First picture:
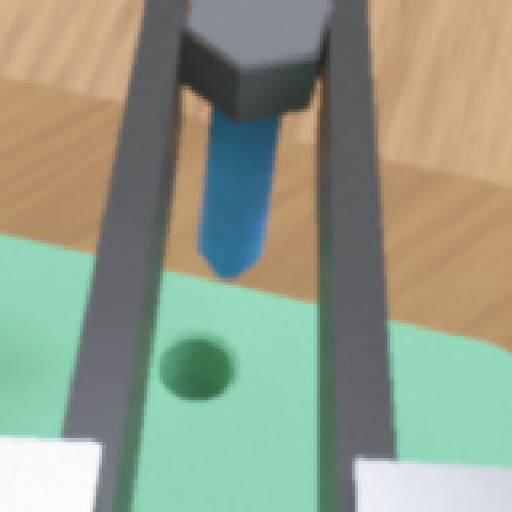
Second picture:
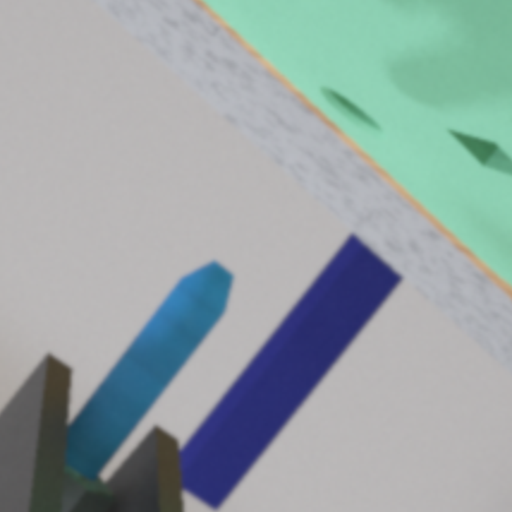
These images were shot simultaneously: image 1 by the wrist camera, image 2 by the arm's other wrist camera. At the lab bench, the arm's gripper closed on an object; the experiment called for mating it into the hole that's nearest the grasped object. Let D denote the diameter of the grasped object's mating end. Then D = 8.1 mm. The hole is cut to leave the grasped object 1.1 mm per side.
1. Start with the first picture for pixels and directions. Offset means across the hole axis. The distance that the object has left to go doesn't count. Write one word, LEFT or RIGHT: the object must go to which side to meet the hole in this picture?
LEFT
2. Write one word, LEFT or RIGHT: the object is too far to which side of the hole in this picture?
RIGHT
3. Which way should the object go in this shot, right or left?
It should go left.
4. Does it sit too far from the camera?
No.
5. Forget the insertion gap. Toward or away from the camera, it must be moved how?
Away from the camera
